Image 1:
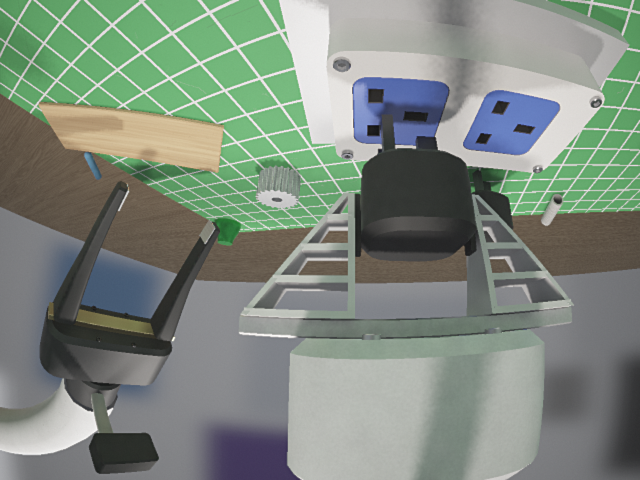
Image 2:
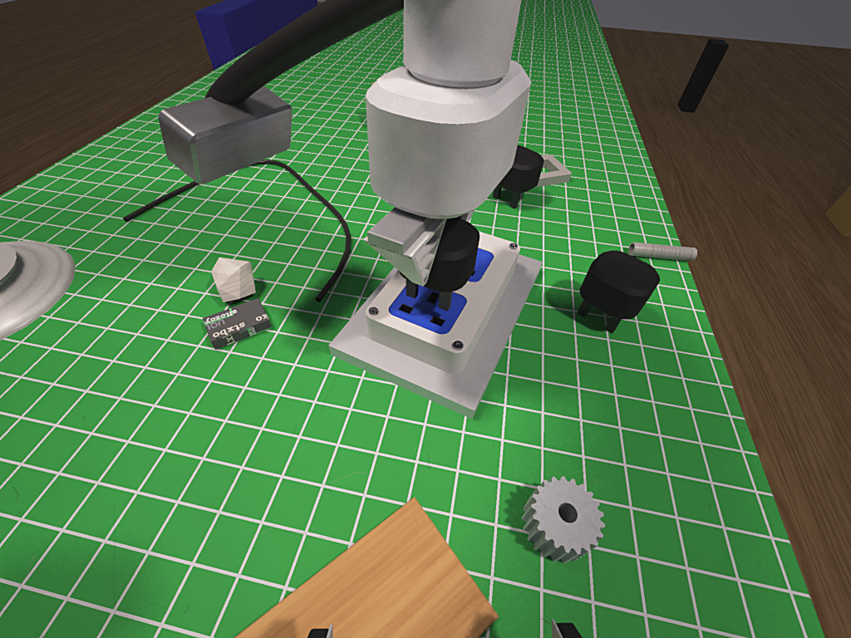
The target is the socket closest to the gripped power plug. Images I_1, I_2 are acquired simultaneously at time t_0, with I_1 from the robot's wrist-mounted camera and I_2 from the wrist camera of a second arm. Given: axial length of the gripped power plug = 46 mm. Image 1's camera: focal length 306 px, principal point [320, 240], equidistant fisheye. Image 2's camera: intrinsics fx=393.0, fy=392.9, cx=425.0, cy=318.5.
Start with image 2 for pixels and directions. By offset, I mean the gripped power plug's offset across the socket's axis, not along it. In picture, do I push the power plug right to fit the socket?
No
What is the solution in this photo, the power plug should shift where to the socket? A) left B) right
A
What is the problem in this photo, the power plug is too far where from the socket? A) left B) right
B
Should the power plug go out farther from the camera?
No
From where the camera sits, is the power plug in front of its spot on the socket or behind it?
behind
